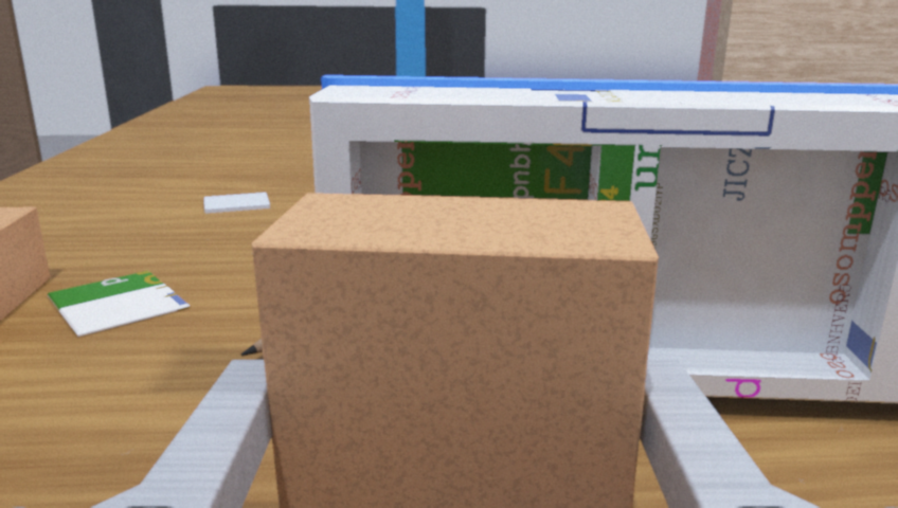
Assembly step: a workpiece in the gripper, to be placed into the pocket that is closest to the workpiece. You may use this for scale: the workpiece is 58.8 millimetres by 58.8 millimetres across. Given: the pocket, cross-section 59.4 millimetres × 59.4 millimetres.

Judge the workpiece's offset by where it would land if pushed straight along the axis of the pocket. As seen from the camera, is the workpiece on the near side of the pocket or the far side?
far
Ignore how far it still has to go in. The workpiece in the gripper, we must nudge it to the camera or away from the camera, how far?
To the camera, 1.3 mm.
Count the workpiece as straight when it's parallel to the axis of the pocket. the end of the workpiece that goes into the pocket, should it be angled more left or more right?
left
